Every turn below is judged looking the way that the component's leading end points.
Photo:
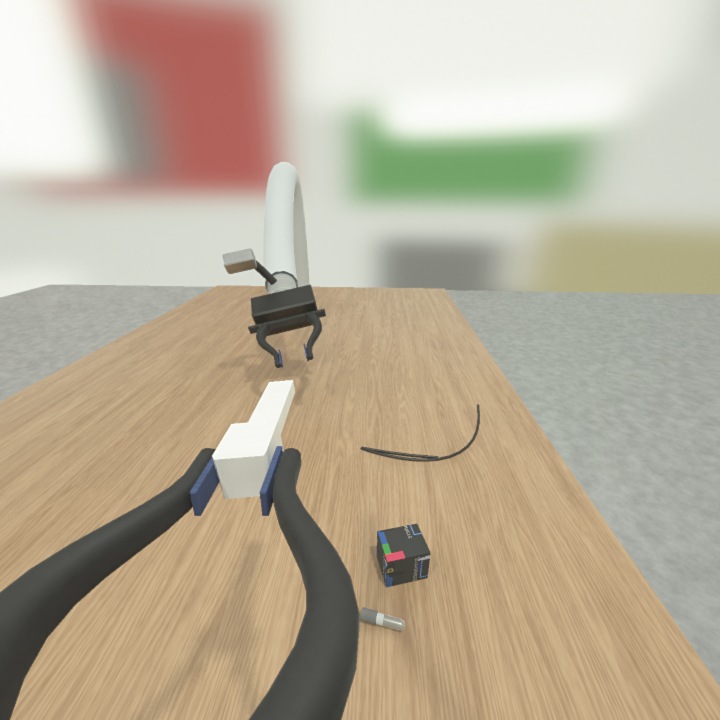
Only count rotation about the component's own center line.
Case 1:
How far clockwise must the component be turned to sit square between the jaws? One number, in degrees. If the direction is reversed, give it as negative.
+5

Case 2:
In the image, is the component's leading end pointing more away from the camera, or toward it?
away
